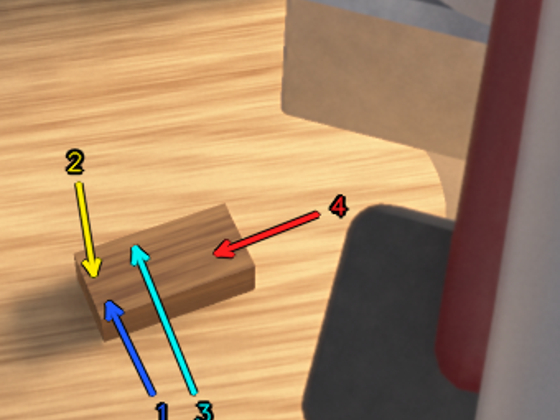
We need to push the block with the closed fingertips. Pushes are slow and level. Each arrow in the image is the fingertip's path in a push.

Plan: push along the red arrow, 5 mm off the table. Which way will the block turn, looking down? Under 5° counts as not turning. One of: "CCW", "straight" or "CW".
straight
